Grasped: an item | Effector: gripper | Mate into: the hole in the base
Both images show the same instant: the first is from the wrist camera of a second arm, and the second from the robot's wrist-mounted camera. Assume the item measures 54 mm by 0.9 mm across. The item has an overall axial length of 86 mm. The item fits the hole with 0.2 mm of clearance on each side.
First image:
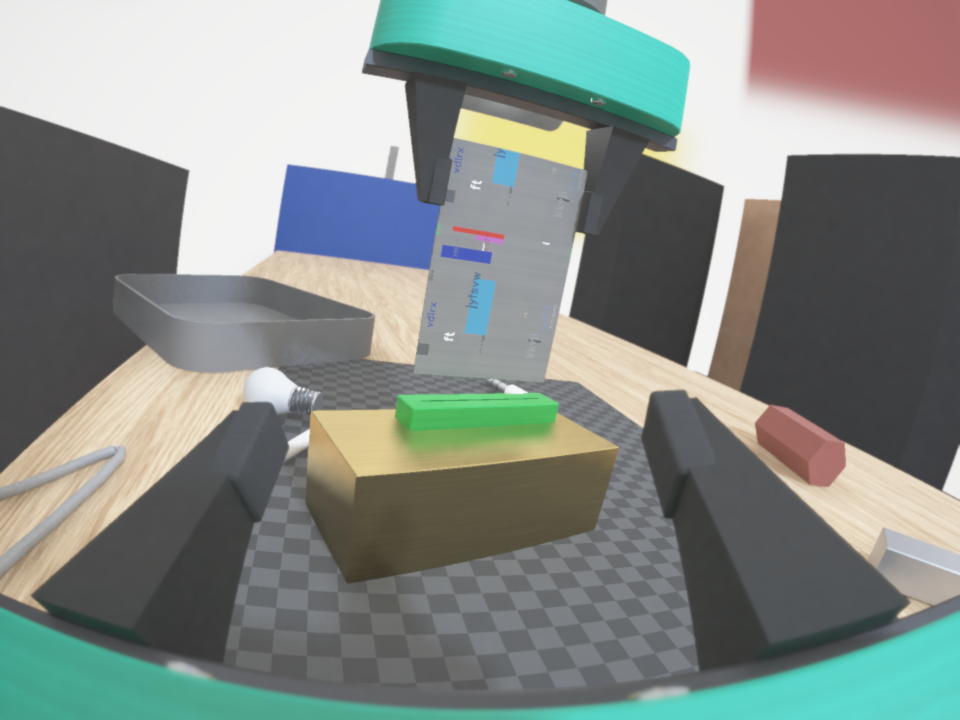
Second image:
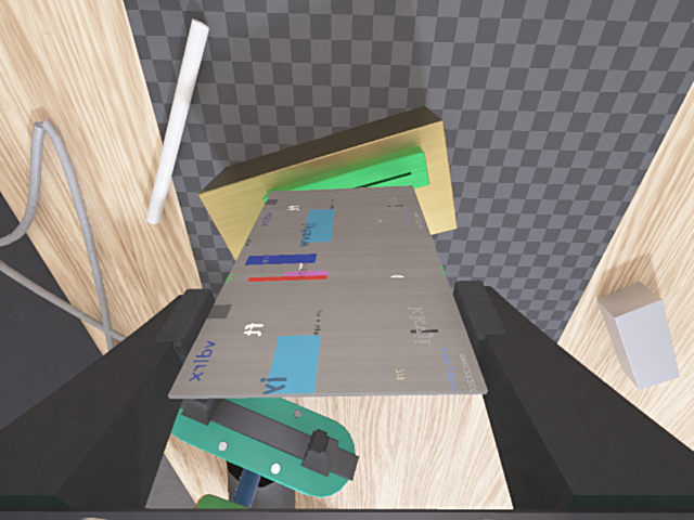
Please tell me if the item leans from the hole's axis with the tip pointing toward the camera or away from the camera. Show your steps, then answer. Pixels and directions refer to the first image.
If it were straight, the item would be seen about 75° from end-on
It's seen about 73° from end-on
Its tail end leans 75 - 73 = 2° toward the camera, so its tip points away from the camera
Answer: away

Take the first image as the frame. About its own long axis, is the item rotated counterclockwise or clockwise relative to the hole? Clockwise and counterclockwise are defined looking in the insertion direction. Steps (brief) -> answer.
Across its tip, its midline runs from (416, 373) to (540, 382)
Matched to the hole, that would run from (422, 379) to (532, 377)
So it's rolled about 13° clockwise
Answer: clockwise

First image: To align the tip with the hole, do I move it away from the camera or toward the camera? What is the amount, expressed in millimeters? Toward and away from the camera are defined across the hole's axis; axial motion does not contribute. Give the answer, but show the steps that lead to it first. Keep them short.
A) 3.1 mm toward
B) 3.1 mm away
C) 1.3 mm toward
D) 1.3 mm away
The first image: tip at (481, 378), hole at (484, 399)
The second image: tip at (341, 189), hole at (344, 191)
Let g be the gap along the axis, d the offset away from the first image's camera, and s the offset to the right in the first image
s ≈ -2.5 mm
In the first image it looks 8.0 mm out along the axis: 0.96 g + 0.29 d = 8.0
In the second image it looks -0.8 mm out along the axis: 0.36 g - 0.89 d + 0.28 s = -0.8
Solving: g = 7.4 mm, d = 3.1 mm
Answer: A

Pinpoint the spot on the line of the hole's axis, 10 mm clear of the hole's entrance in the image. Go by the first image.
(488, 374)

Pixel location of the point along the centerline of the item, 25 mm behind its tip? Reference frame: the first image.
(493, 315)

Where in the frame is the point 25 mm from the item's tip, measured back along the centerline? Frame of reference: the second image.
(338, 221)

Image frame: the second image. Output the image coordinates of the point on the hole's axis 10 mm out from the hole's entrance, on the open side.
(344, 201)

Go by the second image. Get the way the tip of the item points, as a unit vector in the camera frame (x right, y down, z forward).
[0.02, -0.58, 0.82]

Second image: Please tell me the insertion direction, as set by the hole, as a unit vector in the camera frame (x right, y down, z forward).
[0.01, -0.54, 0.84]

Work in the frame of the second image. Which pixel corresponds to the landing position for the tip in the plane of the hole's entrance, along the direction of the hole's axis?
(341, 182)

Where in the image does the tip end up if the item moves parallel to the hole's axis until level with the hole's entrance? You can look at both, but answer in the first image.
(478, 396)
